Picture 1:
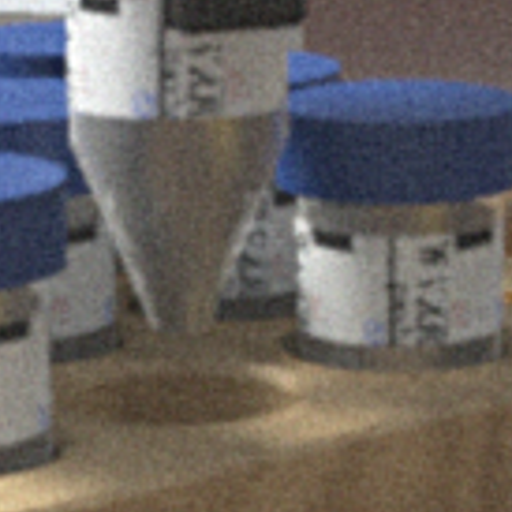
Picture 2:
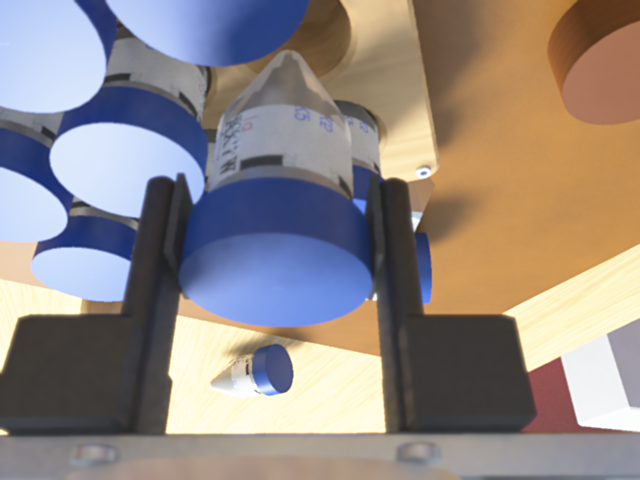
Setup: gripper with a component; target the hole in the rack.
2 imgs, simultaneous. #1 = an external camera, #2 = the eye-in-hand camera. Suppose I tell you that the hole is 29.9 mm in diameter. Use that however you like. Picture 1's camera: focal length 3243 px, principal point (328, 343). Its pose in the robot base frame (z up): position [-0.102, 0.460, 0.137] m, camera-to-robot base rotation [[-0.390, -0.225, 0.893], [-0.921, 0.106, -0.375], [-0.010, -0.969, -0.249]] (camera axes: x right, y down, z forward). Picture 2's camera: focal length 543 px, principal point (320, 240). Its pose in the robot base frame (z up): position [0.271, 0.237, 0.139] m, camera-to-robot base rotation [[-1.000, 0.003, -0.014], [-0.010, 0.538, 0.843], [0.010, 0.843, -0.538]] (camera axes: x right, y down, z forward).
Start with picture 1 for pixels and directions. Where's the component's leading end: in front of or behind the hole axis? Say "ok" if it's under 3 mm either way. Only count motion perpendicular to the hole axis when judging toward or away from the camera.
ok
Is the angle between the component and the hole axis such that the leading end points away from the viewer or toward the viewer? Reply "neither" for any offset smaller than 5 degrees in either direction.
neither
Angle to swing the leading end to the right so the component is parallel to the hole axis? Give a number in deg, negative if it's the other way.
1
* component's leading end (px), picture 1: (180, 327)
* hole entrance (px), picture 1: (182, 390)
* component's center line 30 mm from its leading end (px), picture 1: (178, 94)
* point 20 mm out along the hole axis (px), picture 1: (179, 239)
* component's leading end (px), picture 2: (289, 62)
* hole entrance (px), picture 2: (289, 39)
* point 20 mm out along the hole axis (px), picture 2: (288, 97)
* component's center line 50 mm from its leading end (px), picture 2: (278, 241)
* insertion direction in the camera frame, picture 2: [-0.01, -0.84, 0.54]
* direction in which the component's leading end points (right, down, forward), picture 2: [0.01, -0.83, 0.55]
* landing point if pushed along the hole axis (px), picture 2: (289, 39)
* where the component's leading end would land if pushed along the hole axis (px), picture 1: (182, 390)
